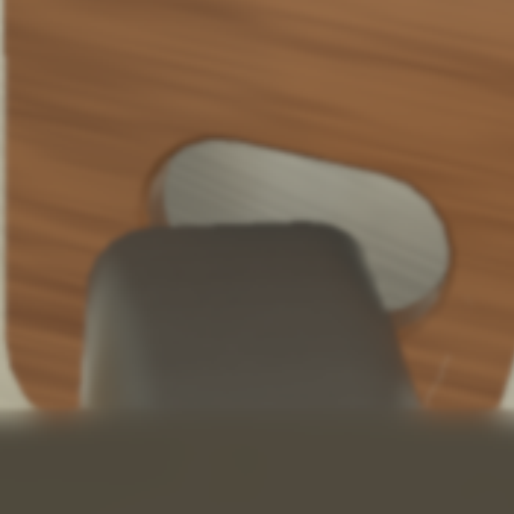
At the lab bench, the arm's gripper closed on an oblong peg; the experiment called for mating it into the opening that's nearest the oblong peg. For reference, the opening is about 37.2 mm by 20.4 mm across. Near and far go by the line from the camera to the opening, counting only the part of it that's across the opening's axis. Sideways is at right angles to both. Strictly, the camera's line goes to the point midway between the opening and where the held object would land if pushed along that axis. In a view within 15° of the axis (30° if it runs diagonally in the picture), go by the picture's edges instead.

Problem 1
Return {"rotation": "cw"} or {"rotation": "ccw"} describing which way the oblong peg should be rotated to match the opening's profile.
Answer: {"rotation": "cw"}
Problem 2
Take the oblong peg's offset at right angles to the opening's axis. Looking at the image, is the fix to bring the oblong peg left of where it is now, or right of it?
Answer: The fix is to bring it right.
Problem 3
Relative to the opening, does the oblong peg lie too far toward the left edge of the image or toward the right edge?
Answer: It lies too far toward the left edge.
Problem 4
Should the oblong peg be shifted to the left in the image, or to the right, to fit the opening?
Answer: It should be shifted to the right.
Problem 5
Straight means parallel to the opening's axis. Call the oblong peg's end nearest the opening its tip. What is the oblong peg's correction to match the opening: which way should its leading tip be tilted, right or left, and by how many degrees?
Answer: Right, 17 degrees
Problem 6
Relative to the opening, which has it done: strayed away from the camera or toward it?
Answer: away
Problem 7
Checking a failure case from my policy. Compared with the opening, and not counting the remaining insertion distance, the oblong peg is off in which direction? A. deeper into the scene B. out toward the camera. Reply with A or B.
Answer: A
